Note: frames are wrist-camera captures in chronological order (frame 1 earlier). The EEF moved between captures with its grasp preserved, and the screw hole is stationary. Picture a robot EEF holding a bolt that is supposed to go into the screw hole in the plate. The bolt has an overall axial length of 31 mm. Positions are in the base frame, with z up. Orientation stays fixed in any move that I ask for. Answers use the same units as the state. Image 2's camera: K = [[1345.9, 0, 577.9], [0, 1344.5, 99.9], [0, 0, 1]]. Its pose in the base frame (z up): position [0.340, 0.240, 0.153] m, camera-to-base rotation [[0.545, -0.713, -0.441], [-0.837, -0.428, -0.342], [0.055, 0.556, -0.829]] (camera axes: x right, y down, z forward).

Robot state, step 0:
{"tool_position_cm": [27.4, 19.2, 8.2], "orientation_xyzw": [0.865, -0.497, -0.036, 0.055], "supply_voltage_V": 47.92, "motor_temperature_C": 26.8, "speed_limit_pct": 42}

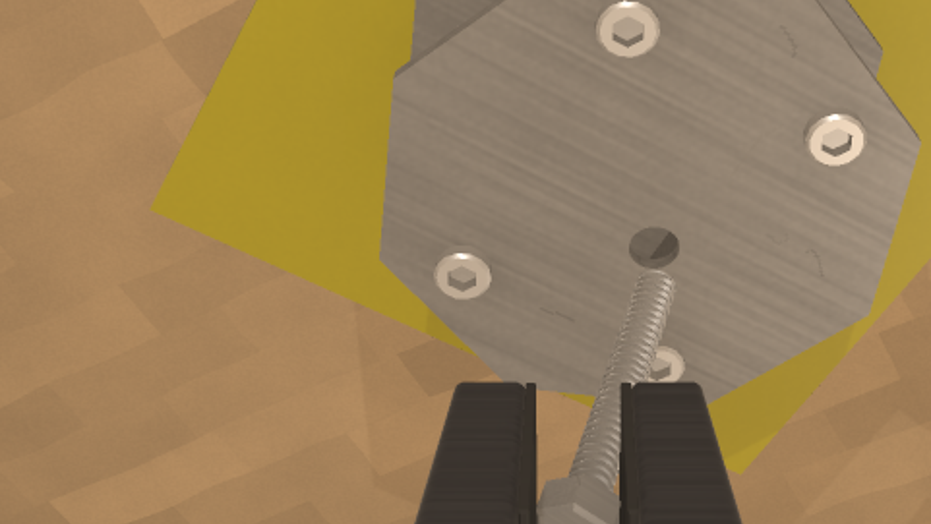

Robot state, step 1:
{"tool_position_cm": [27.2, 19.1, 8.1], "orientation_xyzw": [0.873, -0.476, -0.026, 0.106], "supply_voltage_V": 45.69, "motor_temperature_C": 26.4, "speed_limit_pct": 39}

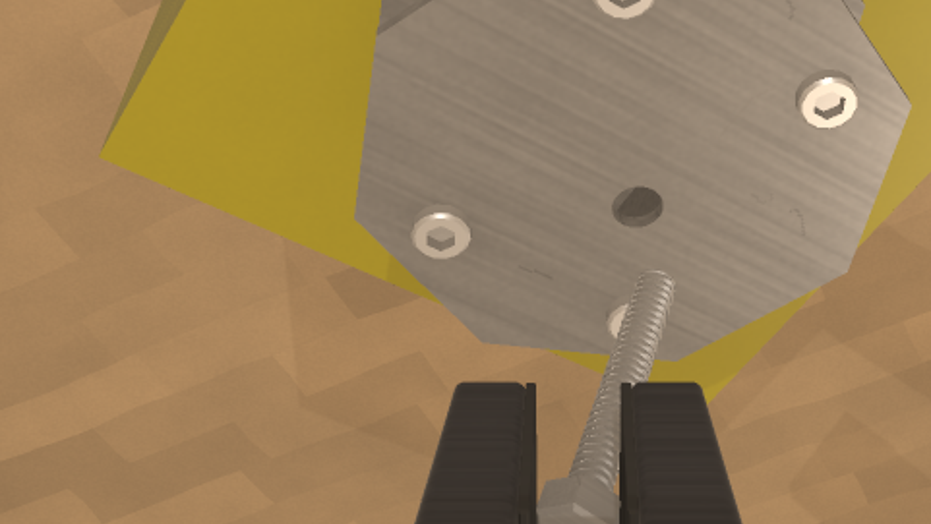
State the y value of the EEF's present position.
19.1
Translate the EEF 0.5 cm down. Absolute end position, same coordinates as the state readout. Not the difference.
[27.2, 19.1, 7.6]
